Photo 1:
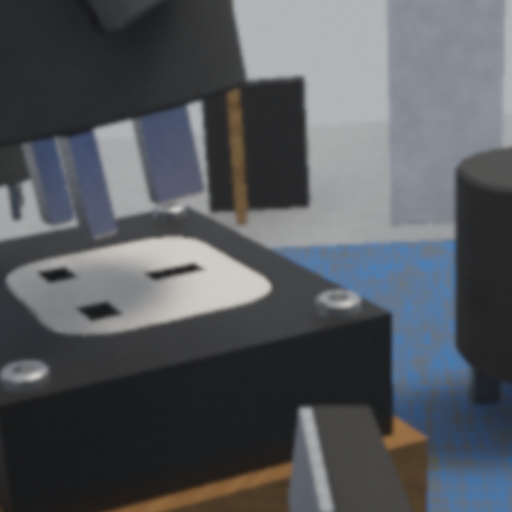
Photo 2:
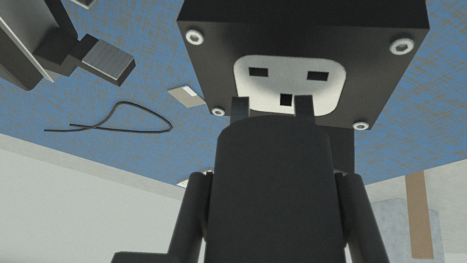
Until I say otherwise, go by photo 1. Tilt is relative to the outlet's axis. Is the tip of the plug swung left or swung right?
It's swung right.

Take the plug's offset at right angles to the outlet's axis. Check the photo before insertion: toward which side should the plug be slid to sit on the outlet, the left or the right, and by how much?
The left, 1.5 mm

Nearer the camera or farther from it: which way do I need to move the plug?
Farther from it.

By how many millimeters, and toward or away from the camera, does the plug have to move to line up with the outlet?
4.2 mm away from the camera.

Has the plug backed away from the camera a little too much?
No

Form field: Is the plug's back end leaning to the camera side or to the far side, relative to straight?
The back end leans 5.9° to the far side.

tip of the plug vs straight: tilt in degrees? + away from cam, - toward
-5.9°
